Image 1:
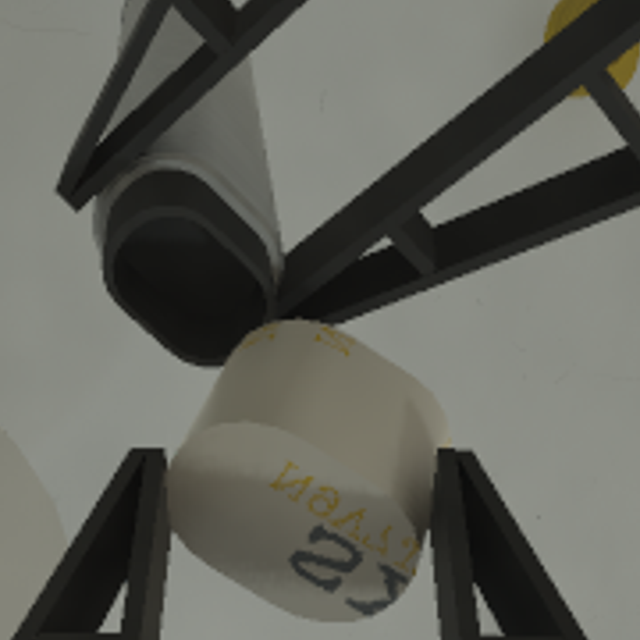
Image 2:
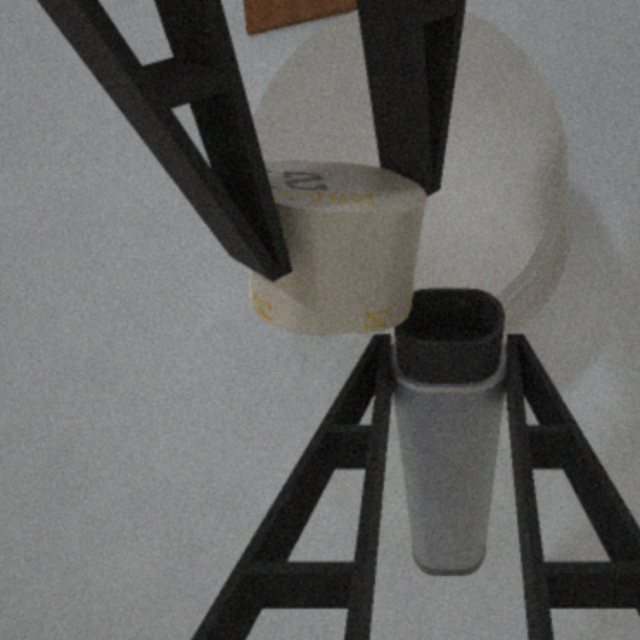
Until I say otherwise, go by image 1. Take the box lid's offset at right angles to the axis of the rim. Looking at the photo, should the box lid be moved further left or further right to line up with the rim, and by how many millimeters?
Further left, 12.7 mm
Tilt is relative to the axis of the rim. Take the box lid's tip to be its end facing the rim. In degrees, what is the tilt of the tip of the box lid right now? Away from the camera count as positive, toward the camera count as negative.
-2°
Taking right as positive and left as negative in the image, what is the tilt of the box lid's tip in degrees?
19°
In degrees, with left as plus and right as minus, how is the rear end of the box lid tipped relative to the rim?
+19°
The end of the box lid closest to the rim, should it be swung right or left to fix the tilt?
It should be swung left.
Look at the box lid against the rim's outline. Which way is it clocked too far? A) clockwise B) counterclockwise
B
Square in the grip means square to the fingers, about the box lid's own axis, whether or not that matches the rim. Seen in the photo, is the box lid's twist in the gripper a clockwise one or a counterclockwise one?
It's a clockwise twist.
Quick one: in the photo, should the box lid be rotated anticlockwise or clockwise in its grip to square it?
It should be rotated anticlockwise in its grip.
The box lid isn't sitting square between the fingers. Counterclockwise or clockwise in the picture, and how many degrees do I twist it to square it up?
Counterclockwise, 30°
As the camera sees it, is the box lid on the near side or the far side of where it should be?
the far side
